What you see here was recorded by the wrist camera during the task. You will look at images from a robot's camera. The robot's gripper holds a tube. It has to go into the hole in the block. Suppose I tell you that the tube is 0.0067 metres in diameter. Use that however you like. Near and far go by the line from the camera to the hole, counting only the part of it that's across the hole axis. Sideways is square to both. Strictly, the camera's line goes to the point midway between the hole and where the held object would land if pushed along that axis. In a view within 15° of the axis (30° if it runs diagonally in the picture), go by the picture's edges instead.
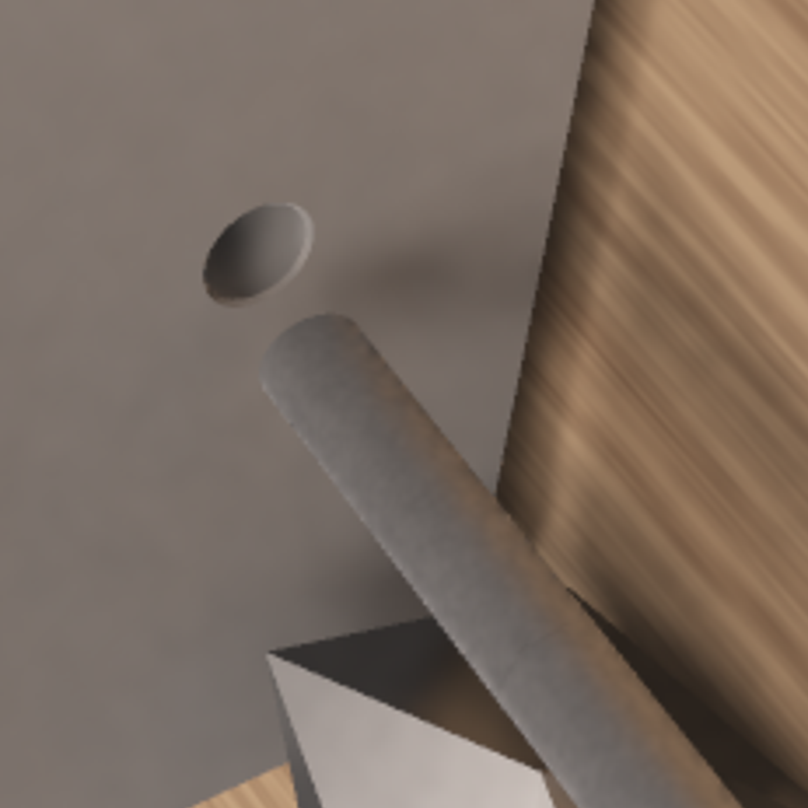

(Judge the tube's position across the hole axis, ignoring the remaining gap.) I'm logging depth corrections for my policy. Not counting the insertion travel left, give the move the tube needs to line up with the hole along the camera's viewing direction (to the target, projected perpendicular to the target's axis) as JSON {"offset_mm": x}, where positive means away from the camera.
{"offset_mm": -3.2}
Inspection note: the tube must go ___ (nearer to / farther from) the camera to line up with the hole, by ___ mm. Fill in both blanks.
Nearer to, 3.2 mm
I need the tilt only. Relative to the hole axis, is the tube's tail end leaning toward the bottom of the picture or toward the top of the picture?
down
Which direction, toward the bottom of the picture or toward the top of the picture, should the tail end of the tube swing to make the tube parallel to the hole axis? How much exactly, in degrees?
7° up
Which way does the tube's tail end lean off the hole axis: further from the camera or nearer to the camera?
nearer
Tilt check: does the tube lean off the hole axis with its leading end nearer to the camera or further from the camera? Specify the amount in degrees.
4° further
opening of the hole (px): [259, 255]
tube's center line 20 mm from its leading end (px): [473, 566]
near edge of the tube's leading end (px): [283, 331]
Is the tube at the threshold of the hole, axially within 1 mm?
no
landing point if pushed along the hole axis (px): [255, 305]
